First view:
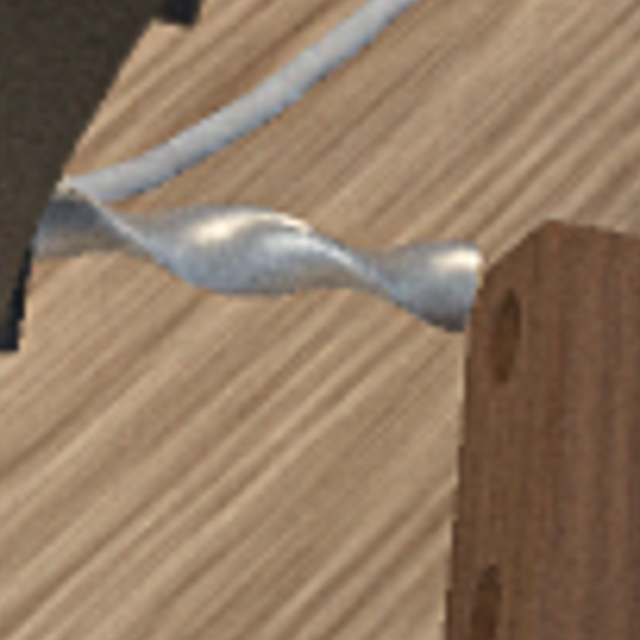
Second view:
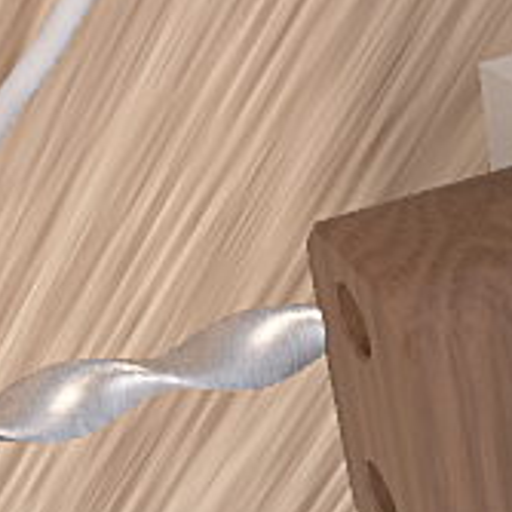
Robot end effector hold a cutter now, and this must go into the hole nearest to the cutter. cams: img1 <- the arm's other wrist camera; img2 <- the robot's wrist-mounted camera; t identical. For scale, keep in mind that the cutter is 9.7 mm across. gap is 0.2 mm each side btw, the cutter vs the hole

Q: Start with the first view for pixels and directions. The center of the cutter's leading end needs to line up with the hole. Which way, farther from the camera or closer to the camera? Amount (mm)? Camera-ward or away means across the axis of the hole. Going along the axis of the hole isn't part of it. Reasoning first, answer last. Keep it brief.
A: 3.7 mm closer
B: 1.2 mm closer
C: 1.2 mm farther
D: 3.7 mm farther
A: The first view: leading end at (469, 288), hole at (501, 339)
The second view: leading end at (317, 331), hole at (350, 320)
Let g be the gap along the axis, d the offset away from the first view's camera, and s the offset downward in the first view
s ≈ -4.7 mm
In the first view it looks 4.2 mm out along the axis: 0.95 g + 0.32 d = 4.2
In the second view it looks 0.2 mm across the axis (down is positive): -0.81 d + 0.59 s = 0.2
Solving: g = 5.7 mm, d = -3.7 mm
=> D
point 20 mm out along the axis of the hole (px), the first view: (324, 311)
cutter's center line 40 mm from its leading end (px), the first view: (91, 228)
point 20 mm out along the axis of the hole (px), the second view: (195, 362)
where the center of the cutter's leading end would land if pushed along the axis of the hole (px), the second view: (364, 318)
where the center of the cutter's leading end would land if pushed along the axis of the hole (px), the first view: (519, 297)
